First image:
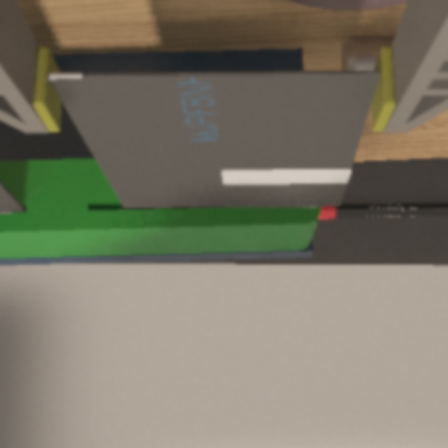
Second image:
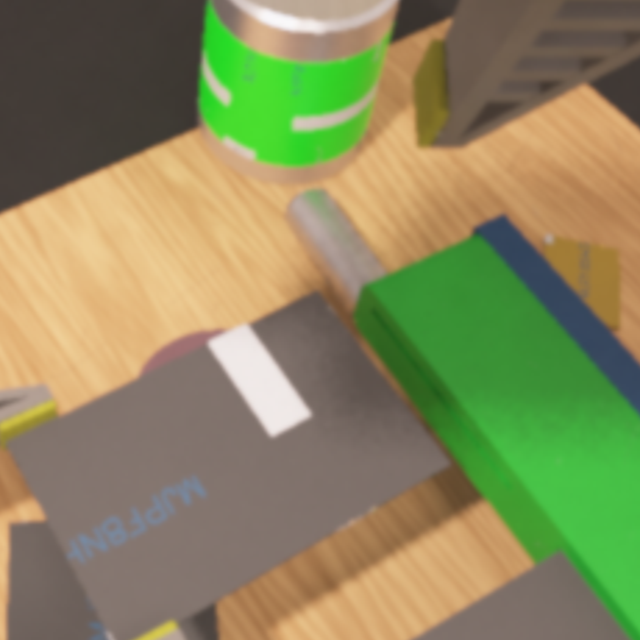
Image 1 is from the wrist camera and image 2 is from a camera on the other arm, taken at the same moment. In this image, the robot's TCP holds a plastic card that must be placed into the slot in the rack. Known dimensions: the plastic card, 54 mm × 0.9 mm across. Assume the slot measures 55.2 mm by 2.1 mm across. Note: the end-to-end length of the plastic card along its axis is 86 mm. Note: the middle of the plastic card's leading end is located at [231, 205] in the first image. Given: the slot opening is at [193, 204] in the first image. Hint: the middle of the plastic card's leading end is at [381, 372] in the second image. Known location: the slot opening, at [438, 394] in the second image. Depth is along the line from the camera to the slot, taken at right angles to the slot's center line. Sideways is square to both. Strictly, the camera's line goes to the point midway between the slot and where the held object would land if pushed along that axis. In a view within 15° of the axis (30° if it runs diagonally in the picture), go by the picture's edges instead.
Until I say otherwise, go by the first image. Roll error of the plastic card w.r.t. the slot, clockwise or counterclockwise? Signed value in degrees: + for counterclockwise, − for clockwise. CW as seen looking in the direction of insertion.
-2
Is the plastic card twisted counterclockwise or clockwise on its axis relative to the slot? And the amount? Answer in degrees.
Clockwise, 2°
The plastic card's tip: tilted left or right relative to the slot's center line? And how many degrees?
Right, 2°
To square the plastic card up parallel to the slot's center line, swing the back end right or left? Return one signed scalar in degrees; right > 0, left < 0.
2
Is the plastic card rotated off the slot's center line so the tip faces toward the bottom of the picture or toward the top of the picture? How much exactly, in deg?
Down, 1°
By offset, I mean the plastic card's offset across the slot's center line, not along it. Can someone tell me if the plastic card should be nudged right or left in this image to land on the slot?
It should be nudged left.
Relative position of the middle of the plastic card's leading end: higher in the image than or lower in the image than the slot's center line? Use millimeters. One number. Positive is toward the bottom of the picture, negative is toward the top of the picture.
2.9
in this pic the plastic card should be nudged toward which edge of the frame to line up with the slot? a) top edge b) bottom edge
a
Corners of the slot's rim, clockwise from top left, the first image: [89, 203], [297, 197], [297, 205], [88, 210]
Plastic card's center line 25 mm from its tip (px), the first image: [227, 177]
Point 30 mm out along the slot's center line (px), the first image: [187, 173]
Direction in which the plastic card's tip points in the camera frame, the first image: [0.03, 0.31, 0.95]
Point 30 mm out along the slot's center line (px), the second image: [335, 447]
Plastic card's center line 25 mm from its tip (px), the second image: [295, 418]
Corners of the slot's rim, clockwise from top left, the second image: [373, 308], [511, 485], [509, 490], [372, 312]
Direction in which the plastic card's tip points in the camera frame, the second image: [0.86, -0.36, 0.37]
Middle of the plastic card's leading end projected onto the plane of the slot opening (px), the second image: [415, 355]
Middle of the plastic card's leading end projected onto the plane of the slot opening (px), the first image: [232, 214]
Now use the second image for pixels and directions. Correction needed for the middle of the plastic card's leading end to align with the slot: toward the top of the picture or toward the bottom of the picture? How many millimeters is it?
Down, 10.5 mm
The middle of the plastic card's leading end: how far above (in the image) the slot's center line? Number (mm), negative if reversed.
10.5
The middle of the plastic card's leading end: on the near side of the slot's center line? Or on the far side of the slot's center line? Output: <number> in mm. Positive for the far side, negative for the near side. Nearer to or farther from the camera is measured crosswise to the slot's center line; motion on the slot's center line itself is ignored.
0.8
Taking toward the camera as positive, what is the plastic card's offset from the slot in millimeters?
-0.8 mm
